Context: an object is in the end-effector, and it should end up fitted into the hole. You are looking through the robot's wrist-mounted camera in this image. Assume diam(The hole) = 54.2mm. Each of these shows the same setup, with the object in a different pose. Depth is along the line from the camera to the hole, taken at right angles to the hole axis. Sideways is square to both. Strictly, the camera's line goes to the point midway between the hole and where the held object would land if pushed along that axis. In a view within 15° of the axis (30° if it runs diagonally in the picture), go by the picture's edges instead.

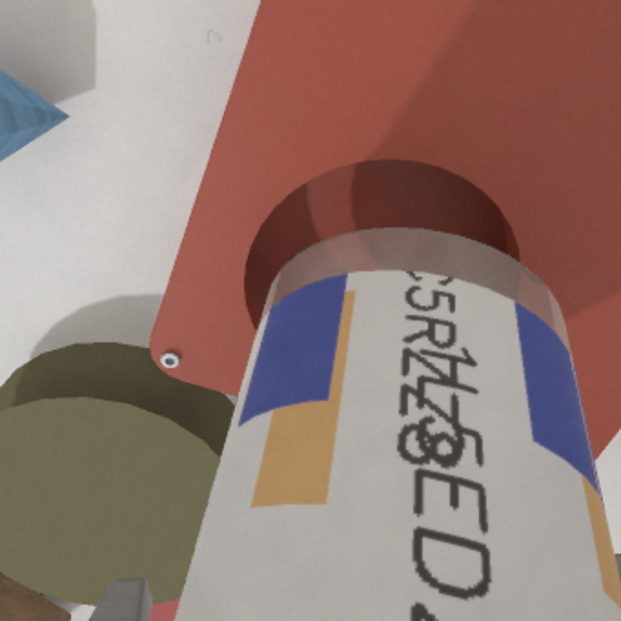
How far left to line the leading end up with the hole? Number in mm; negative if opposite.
3
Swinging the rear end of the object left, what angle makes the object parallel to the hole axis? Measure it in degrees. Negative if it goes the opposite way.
-15
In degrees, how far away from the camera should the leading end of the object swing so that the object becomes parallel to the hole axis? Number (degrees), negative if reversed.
13
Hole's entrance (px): (380, 287)

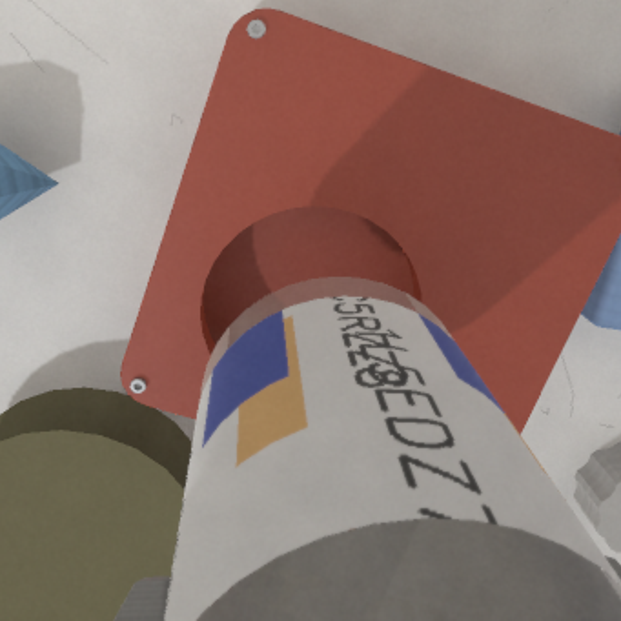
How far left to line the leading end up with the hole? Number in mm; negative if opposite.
1
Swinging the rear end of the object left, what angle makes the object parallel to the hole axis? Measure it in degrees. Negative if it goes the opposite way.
0
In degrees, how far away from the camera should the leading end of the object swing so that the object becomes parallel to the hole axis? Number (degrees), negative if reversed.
0
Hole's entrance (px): (311, 313)

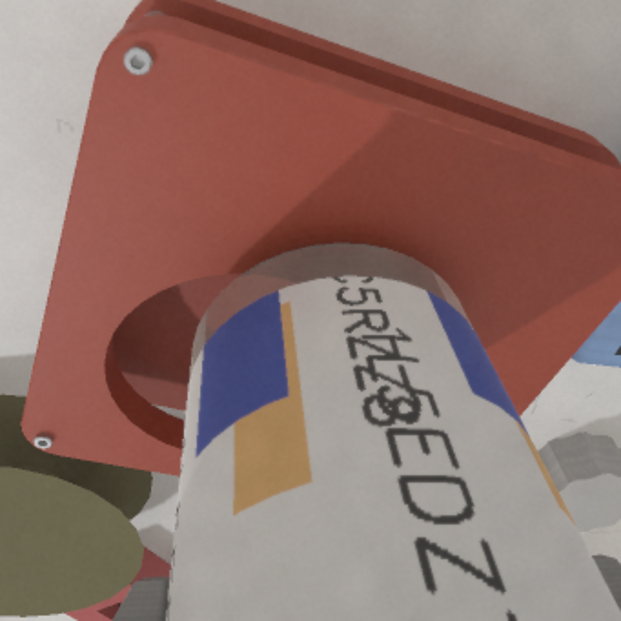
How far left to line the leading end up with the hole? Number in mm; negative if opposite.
18
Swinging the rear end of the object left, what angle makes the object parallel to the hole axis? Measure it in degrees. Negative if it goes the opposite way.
1
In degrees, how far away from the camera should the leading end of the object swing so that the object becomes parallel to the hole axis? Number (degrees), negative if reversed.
-2
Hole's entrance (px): (239, 376)

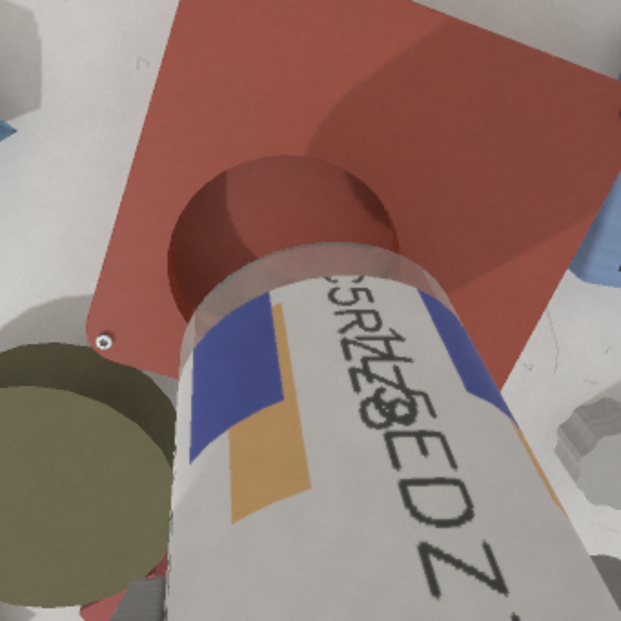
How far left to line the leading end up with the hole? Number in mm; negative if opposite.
5
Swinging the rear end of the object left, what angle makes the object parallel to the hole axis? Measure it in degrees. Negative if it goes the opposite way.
2
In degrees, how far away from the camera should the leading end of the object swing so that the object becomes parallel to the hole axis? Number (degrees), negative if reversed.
12
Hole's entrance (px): (284, 268)

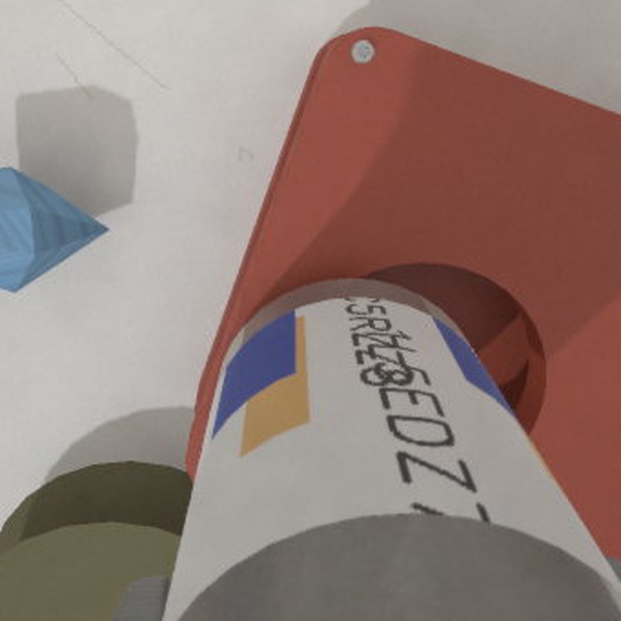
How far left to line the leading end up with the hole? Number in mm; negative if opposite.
-13
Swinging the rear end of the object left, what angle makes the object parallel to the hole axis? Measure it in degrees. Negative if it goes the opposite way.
-3
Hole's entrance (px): (415, 388)

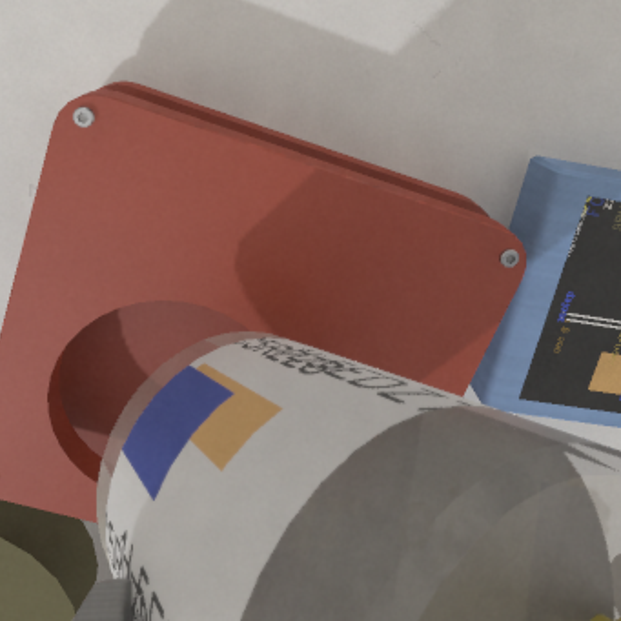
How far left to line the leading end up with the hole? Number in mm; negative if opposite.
15
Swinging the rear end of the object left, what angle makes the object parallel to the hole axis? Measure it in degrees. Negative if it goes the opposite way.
21
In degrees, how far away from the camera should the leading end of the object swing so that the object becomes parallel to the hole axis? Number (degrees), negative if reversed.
-24
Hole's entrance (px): (168, 408)

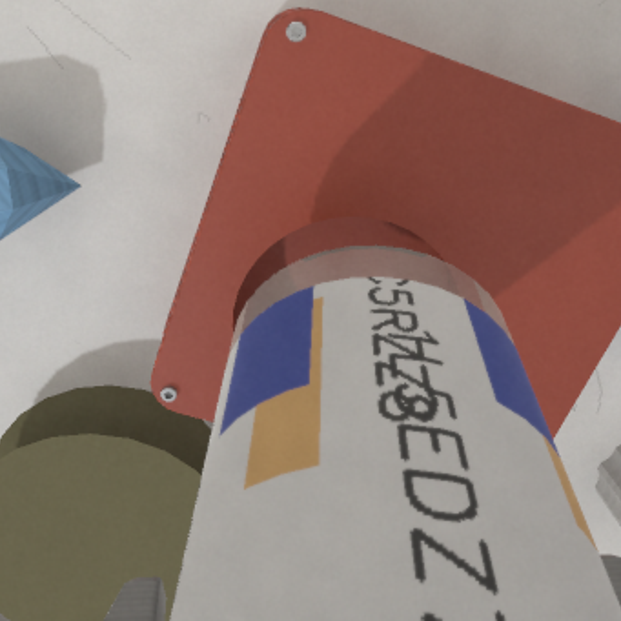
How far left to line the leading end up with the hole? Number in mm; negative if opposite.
2
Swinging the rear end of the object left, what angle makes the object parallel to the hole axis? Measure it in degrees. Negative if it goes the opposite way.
-9
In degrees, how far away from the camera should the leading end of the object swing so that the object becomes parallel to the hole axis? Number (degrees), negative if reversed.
7
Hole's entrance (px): (347, 323)

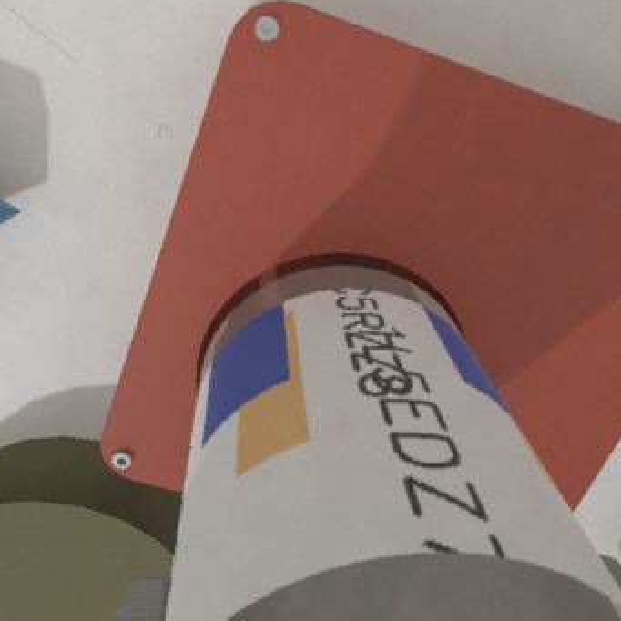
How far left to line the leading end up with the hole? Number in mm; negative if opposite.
0
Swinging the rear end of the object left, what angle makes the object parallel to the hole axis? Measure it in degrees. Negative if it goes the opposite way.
0
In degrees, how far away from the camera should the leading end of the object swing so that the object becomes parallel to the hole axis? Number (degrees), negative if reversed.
0
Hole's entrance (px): (333, 377)
